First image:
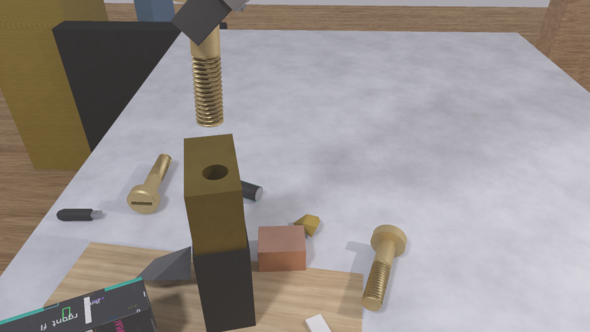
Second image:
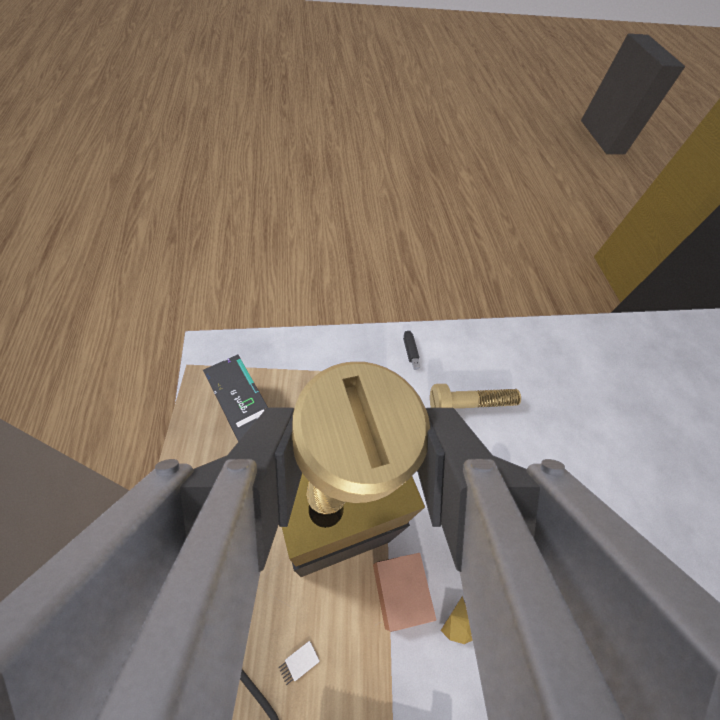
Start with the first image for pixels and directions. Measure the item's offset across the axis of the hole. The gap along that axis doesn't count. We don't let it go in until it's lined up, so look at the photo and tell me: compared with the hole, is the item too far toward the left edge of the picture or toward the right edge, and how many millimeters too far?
Toward the right edge, 0.9 mm

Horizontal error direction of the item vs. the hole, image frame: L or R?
R

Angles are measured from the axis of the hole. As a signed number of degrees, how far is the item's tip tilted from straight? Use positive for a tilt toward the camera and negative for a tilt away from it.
+5°

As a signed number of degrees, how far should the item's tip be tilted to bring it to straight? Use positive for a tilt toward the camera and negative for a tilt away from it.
-5°

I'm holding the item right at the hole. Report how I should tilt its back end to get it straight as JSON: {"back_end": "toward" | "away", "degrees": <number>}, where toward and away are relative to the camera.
{"back_end": "toward", "degrees": 5}

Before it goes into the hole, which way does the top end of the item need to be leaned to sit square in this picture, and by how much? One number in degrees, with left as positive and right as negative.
3°

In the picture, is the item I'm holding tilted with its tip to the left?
Yes
